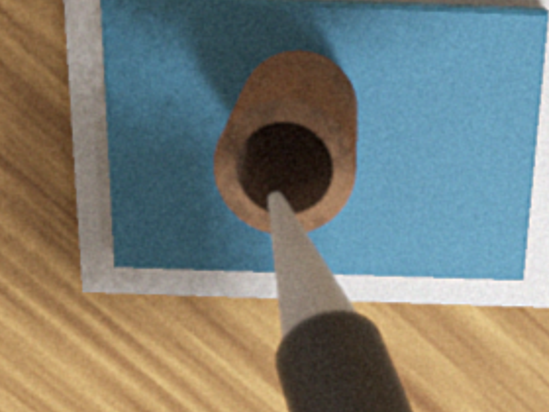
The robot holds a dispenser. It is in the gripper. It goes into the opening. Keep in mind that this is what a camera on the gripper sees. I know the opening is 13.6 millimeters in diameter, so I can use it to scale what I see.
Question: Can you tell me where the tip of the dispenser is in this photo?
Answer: (275, 198)

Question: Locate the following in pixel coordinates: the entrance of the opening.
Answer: (284, 169)

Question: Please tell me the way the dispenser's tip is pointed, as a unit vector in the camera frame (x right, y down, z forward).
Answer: [-0.26, -0.57, 0.78]

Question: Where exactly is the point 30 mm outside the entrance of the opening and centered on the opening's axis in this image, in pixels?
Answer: (265, 246)

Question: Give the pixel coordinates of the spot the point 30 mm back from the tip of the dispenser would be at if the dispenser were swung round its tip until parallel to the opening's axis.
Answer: (253, 287)

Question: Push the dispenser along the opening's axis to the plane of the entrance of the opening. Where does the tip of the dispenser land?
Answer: (279, 184)

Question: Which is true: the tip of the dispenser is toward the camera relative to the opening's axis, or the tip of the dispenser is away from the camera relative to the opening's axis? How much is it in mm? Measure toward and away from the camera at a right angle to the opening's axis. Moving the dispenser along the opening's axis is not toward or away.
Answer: away, 2.3 mm

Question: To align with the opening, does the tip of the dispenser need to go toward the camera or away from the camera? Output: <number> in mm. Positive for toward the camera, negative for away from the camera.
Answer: 2.3

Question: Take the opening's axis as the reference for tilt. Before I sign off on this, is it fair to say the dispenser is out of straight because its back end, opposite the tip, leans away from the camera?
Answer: Yes

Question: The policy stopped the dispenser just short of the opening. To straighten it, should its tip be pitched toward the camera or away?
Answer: Its tip should be pitched away from the camera.
